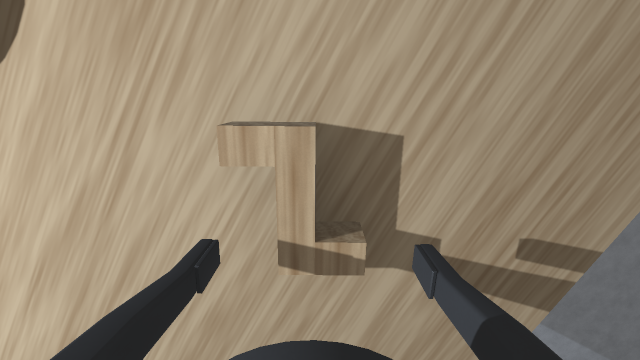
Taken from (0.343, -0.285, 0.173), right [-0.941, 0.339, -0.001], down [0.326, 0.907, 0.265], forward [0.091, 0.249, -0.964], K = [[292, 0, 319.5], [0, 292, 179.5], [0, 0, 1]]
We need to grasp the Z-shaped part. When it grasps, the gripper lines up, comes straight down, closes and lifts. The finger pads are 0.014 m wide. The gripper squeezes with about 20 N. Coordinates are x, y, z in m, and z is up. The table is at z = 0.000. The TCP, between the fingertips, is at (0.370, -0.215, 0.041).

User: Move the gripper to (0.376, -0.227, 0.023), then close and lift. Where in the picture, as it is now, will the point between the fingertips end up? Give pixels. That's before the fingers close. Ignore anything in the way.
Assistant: (298, 222)

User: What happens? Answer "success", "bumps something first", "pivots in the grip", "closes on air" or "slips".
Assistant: success

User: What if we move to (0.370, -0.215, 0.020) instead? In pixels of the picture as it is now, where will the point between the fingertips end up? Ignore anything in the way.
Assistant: (317, 234)

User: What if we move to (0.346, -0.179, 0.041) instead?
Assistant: (383, 298)

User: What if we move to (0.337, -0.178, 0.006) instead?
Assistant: (385, 259)
